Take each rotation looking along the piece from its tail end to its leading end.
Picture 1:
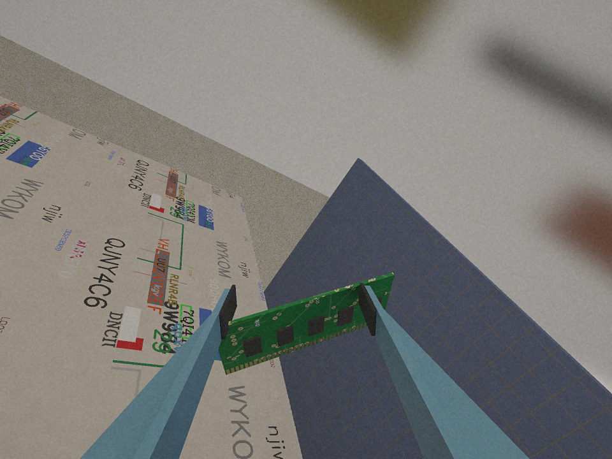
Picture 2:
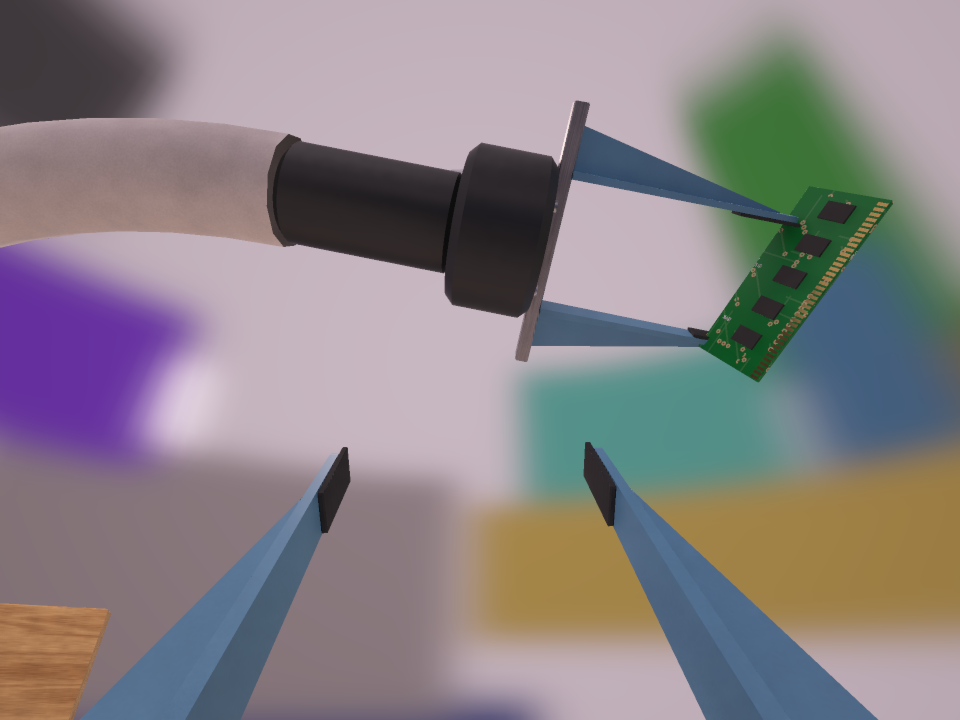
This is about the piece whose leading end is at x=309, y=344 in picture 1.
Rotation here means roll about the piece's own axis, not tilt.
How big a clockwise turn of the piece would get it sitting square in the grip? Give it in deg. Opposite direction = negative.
19.0
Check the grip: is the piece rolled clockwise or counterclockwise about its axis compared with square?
counterclockwise
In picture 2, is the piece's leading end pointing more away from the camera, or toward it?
toward
